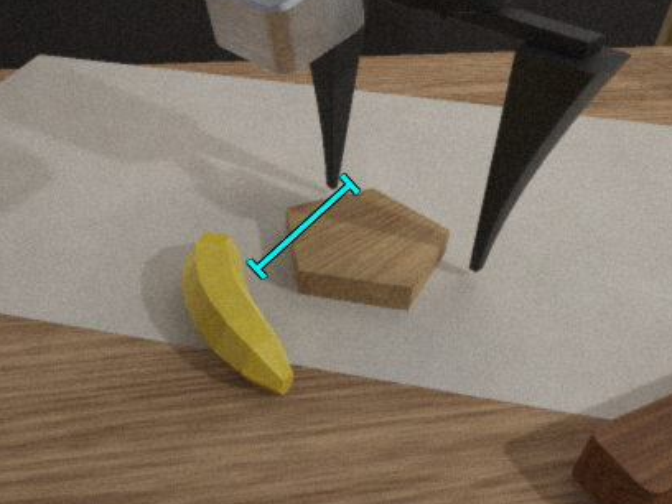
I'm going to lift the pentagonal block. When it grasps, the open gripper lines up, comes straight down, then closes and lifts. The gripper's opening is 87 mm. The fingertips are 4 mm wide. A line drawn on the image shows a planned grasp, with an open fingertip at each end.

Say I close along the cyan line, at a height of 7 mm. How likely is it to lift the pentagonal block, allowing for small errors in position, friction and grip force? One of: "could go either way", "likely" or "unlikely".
unlikely
